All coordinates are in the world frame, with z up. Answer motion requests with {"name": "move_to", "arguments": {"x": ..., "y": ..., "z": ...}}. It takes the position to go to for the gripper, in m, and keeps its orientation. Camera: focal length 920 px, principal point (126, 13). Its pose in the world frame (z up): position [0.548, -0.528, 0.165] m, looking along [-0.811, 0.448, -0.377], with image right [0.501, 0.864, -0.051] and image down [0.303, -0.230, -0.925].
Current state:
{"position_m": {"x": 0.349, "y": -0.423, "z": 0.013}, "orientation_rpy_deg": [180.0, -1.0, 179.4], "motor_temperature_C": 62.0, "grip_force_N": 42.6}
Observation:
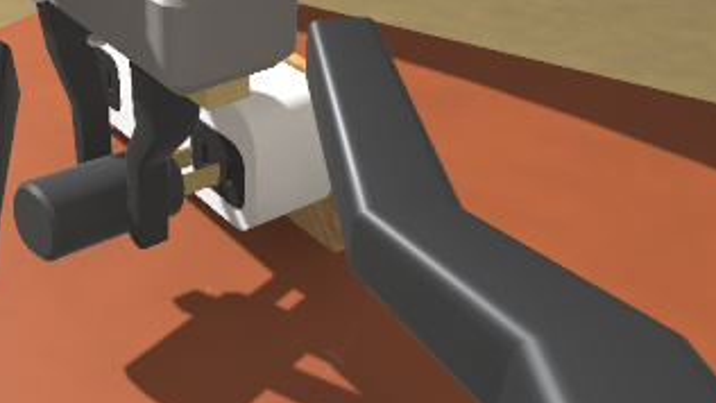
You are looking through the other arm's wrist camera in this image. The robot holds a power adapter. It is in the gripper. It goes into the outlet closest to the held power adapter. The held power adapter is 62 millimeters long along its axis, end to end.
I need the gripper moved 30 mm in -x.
{"name": "move_to", "arguments": {"x": 0.319, "y": -0.423, "z": 0.013}}
